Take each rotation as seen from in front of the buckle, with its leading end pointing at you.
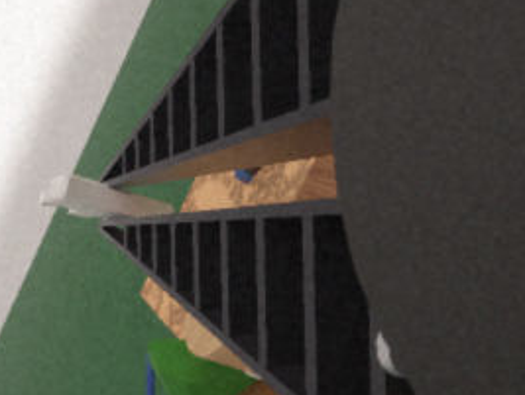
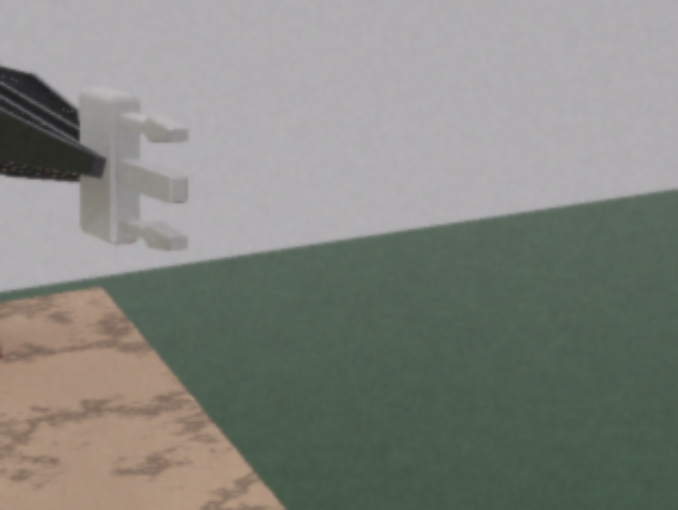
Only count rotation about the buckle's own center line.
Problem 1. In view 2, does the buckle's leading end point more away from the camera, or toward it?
Toward
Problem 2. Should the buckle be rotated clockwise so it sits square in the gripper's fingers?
Yes
